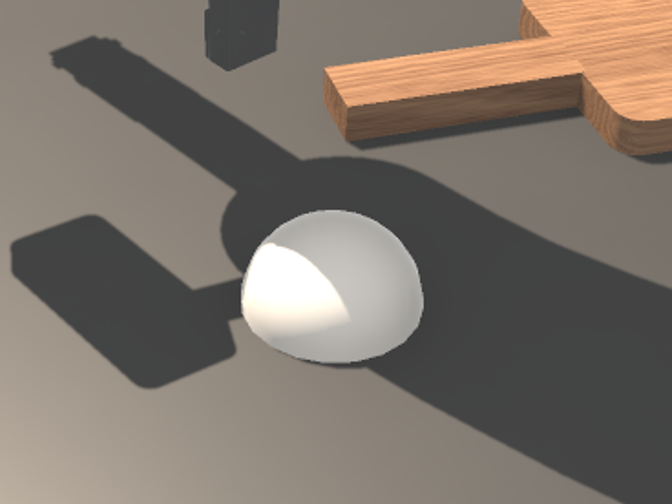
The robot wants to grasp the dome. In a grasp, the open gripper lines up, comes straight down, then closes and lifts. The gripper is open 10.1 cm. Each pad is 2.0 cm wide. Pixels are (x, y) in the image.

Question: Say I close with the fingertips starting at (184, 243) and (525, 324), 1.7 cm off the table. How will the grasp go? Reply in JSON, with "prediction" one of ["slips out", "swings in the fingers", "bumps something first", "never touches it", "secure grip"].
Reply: {"prediction": "slips out"}
